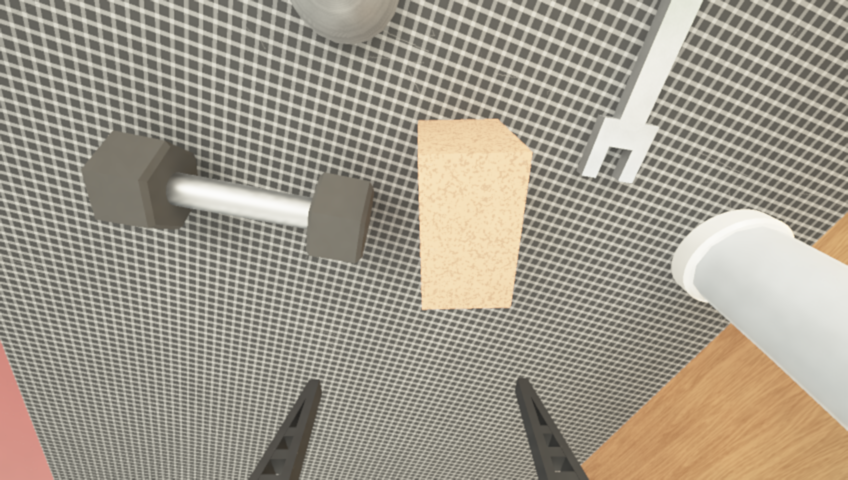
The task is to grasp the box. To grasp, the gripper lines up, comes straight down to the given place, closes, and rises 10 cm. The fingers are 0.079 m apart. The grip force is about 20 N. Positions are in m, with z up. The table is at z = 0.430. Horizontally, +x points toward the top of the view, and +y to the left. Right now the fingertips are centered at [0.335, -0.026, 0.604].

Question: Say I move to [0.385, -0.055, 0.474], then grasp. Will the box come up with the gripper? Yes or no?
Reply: Yes
